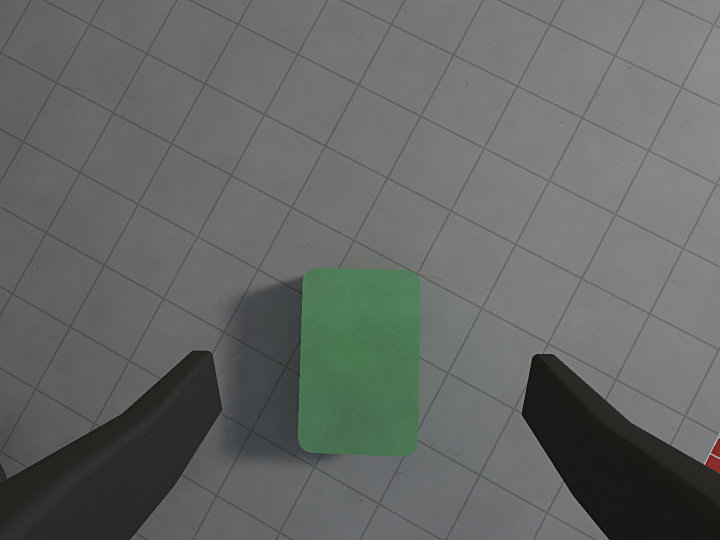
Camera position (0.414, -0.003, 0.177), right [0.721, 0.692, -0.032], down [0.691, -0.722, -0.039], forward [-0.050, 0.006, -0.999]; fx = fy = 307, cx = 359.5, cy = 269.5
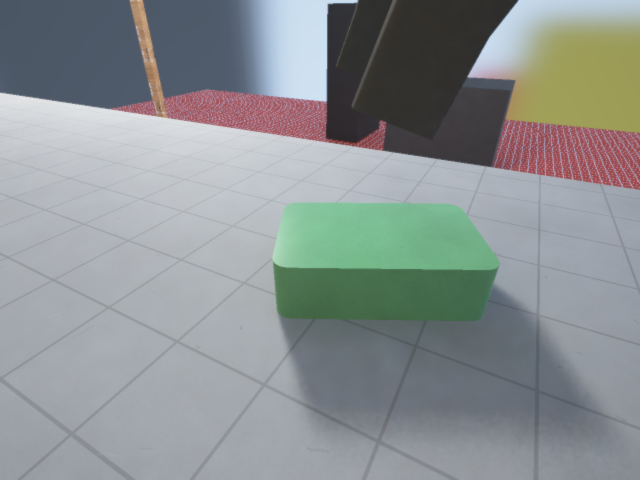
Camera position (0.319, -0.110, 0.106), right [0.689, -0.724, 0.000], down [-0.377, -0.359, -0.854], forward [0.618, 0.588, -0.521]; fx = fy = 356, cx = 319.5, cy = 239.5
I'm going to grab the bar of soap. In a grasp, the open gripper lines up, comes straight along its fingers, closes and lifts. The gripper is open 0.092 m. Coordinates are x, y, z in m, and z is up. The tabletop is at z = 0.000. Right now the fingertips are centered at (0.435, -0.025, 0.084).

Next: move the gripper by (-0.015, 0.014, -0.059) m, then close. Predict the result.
It's held firmly, and lifts cleanly.
